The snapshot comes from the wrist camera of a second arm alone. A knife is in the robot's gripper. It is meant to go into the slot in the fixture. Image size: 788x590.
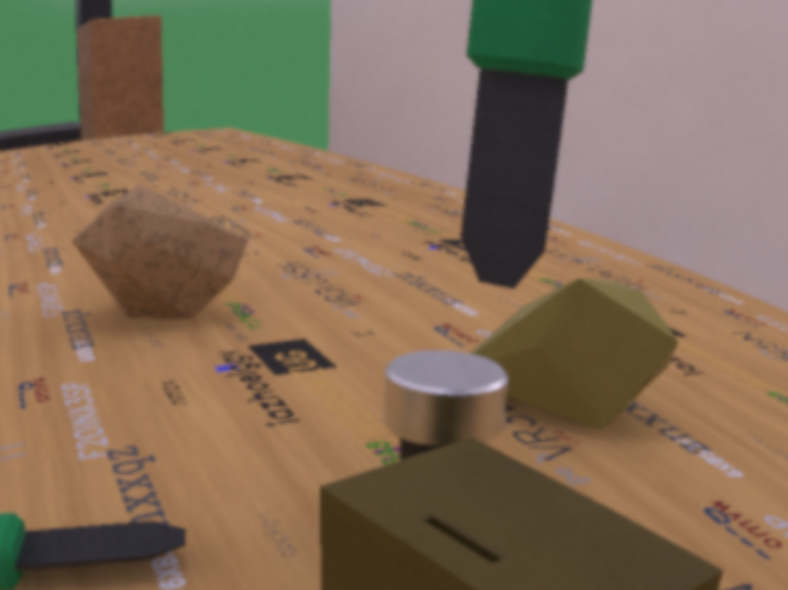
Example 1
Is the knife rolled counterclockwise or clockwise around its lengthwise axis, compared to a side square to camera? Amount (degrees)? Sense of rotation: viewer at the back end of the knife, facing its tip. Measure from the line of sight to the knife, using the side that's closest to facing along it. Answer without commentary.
20 degrees clockwise
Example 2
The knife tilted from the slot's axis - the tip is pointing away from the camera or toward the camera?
Toward
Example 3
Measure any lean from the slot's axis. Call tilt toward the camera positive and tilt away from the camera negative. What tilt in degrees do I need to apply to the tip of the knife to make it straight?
-3°
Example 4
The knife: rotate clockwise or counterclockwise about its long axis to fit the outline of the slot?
Clockwise
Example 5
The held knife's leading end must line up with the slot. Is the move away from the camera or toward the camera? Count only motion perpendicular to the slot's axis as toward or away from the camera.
Toward
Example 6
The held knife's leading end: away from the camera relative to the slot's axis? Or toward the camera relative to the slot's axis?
Away
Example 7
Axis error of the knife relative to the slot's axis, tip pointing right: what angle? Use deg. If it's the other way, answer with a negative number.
-3
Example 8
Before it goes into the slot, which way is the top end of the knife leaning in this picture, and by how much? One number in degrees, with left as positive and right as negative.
-3°
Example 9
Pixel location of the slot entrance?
(461, 536)
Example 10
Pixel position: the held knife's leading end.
(496, 285)
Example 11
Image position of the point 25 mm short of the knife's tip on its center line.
(513, 152)
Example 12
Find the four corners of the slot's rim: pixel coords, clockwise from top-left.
(422, 517), (433, 513), (503, 555), (492, 560)
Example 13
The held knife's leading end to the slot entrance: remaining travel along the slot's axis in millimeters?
36.6 mm
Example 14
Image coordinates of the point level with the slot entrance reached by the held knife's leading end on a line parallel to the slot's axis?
(481, 462)
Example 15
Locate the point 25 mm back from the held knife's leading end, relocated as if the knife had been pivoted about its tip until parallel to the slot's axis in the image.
(506, 152)
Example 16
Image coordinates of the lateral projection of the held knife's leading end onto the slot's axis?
(478, 330)
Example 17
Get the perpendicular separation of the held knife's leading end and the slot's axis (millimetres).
30.0
